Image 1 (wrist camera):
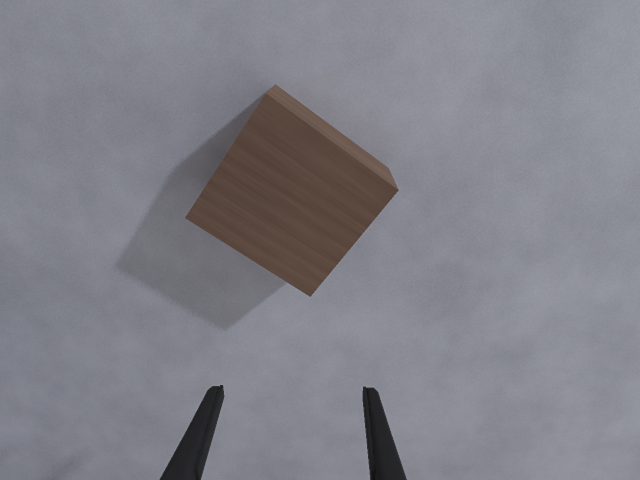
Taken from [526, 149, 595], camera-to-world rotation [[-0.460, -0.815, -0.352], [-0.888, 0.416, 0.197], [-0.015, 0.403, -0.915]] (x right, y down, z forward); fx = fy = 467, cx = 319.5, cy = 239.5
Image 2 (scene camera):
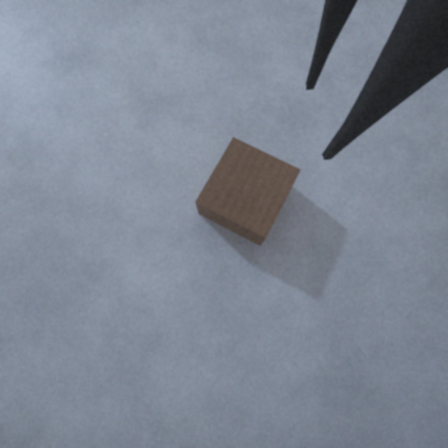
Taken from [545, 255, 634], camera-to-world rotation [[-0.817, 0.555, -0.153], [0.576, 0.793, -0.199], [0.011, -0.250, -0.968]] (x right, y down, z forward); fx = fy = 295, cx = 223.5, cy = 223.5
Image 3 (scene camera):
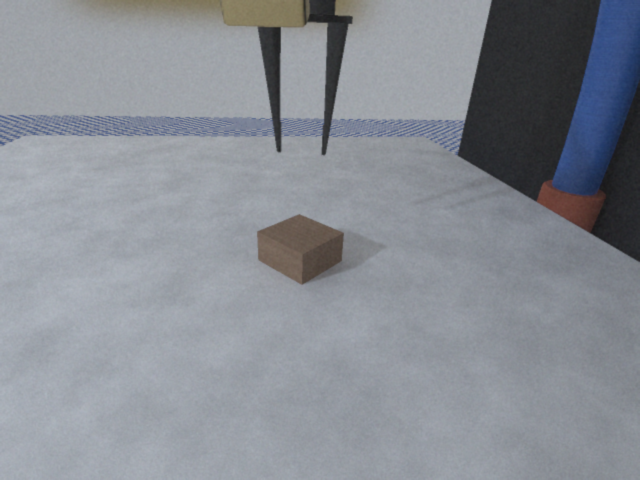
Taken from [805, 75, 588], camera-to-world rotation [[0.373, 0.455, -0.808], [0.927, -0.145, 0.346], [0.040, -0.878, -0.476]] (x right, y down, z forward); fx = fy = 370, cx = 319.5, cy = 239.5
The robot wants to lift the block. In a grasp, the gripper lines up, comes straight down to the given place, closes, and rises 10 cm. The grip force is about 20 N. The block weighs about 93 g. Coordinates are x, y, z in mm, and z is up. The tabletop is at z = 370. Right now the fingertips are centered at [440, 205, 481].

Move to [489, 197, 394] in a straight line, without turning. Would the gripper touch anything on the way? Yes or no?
Yes
